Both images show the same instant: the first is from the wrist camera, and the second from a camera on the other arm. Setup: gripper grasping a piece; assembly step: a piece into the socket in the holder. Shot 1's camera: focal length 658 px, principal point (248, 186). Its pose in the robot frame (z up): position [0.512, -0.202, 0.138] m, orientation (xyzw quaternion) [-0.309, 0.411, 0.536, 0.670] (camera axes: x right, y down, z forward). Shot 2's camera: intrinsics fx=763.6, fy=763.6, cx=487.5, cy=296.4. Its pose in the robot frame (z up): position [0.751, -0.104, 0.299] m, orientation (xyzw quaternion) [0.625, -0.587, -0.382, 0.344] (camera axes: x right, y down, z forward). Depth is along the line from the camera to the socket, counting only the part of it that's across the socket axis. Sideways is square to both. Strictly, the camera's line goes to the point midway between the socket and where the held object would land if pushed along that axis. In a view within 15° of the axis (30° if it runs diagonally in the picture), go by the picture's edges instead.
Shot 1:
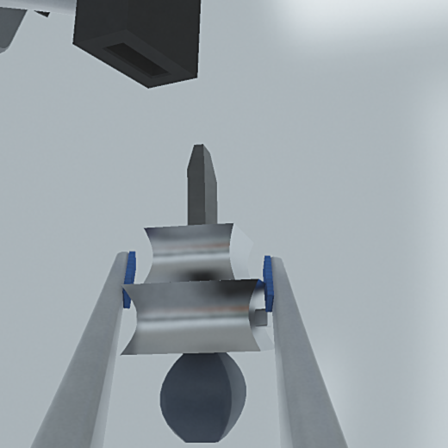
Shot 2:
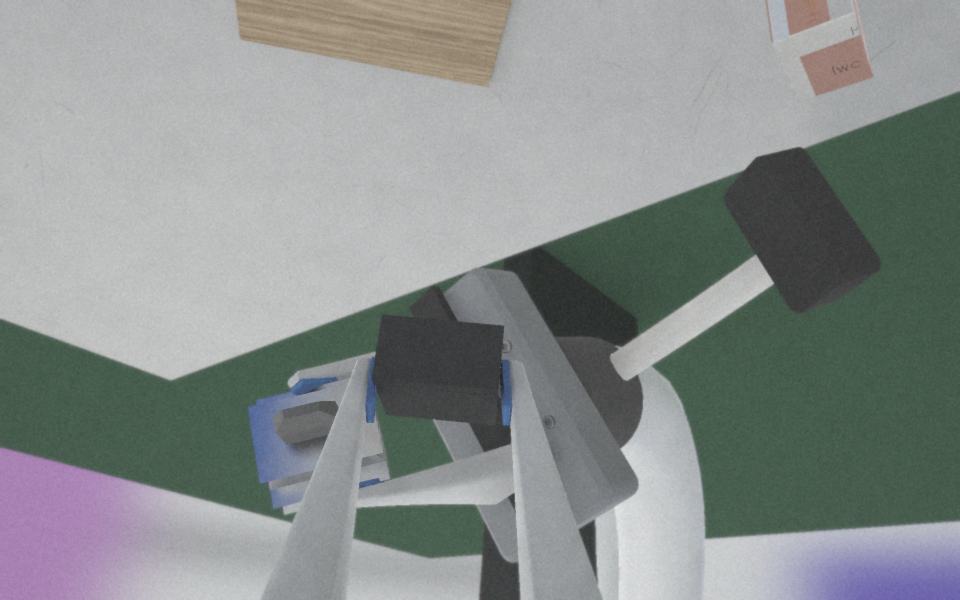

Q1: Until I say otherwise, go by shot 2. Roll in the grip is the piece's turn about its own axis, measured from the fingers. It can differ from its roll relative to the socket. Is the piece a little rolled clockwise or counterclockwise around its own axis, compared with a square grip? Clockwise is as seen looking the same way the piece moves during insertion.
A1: counterclockwise

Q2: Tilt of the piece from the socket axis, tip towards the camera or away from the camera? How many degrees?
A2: towards, 3.0°

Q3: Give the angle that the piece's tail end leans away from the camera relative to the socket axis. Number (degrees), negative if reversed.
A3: +3.0

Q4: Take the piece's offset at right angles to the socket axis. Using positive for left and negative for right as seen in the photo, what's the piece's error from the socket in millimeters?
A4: +34.7 mm

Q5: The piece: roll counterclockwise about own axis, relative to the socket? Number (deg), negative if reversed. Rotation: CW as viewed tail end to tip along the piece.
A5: -20.3

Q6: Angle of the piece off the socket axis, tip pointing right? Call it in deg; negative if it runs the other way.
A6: +1.3
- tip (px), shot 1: (202, 149)
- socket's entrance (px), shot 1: (138, 61)
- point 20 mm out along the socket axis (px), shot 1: (132, 144)
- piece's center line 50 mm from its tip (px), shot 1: (204, 333)
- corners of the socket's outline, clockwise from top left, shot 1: (104, 48), (122, 43), (169, 74), (152, 78)
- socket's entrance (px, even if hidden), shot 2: (444, 391)
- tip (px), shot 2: (300, 410)
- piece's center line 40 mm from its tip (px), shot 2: (322, 440)
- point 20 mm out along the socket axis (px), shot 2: (447, 412)
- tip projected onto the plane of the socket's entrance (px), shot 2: (293, 400)
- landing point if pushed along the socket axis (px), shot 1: (203, 117)
